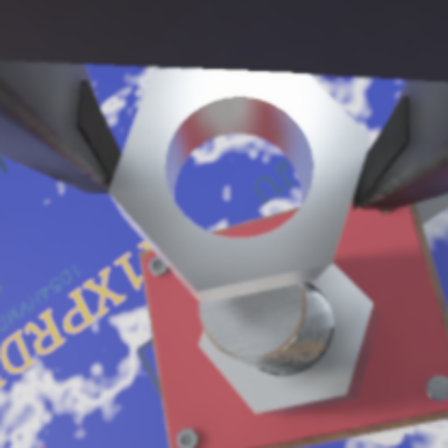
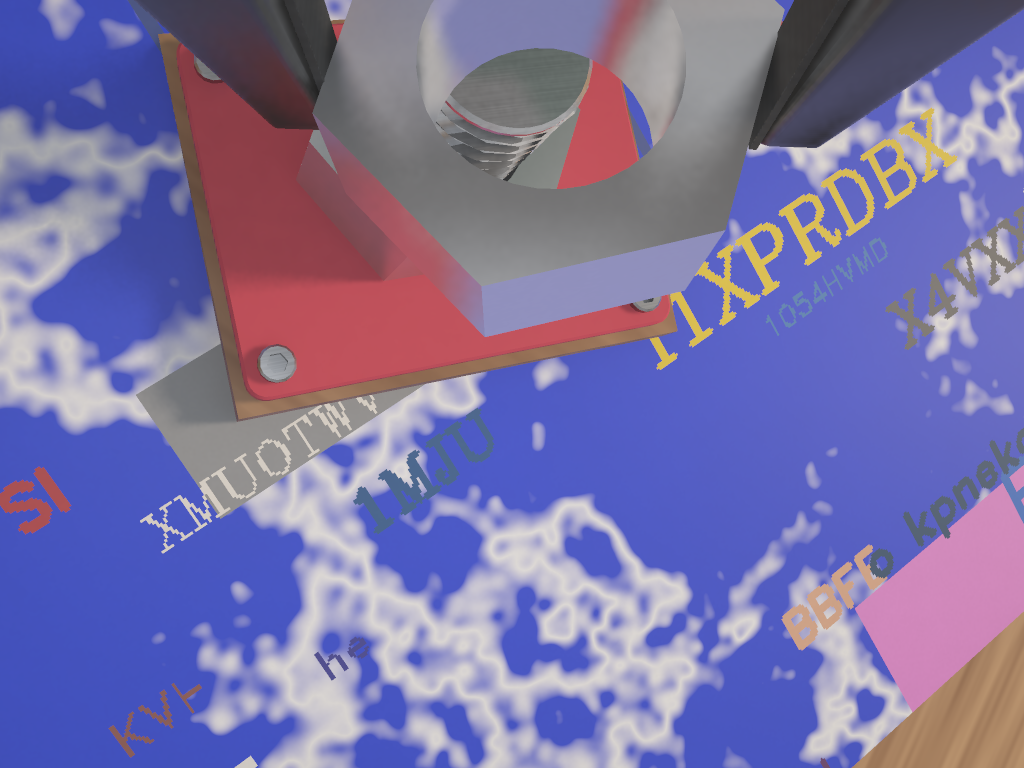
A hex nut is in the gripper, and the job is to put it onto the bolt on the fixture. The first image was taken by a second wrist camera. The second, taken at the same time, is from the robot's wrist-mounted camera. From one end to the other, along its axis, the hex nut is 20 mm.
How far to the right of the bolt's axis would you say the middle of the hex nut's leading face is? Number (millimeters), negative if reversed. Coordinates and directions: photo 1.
1.7
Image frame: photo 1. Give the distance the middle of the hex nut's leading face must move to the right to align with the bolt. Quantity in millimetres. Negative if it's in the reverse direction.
-1.7
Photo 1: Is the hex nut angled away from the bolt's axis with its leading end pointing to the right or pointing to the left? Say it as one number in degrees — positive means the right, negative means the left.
-16.8
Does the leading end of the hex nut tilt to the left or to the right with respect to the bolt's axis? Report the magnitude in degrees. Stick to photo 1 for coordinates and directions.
16.8° left
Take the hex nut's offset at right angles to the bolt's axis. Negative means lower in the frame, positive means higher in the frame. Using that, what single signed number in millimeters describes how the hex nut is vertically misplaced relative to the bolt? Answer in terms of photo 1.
+18.6 mm
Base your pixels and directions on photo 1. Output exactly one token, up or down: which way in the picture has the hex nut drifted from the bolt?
up
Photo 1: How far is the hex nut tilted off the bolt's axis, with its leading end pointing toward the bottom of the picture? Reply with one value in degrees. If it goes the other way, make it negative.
-5.3
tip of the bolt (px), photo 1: (250, 303)
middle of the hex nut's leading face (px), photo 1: (237, 195)
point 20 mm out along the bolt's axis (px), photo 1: (221, 284)
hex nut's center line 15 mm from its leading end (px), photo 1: (238, 174)
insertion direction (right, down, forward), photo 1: [0.33, 0.26, 0.91]
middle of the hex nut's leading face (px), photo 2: (542, 150)
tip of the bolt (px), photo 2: (510, 44)
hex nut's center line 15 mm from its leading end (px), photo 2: (548, 88)
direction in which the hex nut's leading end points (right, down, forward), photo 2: [-0.01, 0.18, 0.98]
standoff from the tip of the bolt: 14.6 mm
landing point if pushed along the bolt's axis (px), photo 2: (503, 187)
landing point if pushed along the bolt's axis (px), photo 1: (256, 216)
